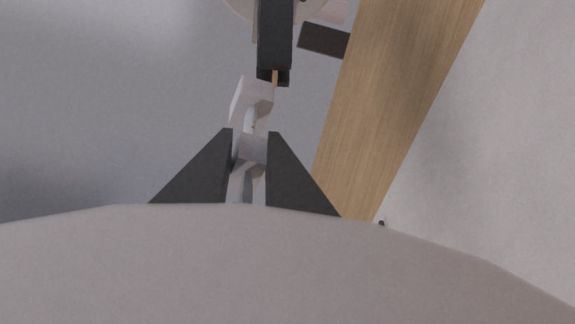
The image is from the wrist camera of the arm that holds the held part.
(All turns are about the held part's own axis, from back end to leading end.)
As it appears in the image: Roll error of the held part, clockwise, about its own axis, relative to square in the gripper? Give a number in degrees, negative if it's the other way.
14.7
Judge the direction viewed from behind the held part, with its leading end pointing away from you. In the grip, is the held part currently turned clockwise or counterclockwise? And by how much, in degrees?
Clockwise, 14.7°
